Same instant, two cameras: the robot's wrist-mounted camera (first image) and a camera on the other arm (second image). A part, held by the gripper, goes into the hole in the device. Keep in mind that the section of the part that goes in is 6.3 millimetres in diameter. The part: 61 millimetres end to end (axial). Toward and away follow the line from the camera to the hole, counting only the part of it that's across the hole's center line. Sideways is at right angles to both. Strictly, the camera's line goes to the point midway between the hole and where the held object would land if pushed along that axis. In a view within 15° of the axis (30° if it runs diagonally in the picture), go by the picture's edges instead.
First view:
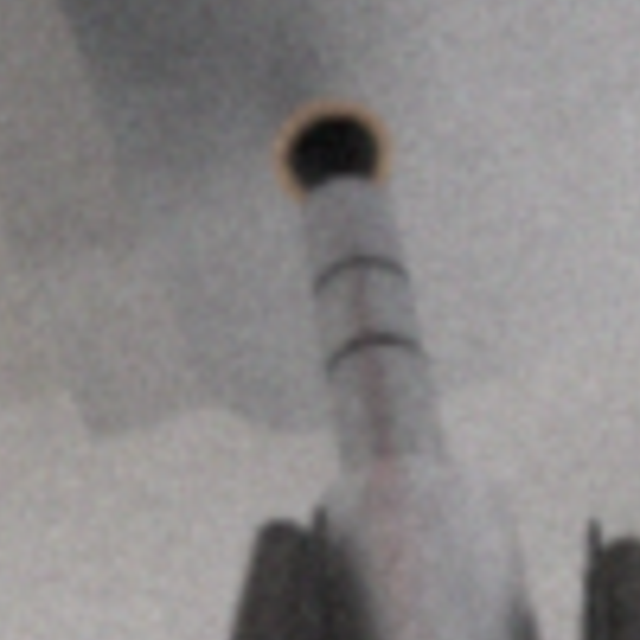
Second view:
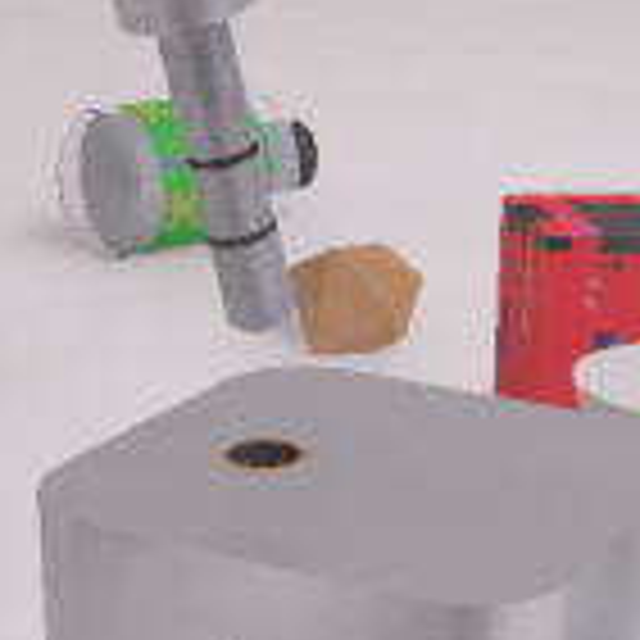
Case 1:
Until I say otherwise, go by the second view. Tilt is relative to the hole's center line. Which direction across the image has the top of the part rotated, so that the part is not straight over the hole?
Left
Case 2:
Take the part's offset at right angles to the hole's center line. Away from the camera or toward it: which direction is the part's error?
Away from the camera.
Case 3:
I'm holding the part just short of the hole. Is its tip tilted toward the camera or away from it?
Away from the camera.
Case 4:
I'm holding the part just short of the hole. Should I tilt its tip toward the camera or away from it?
Toward the camera.
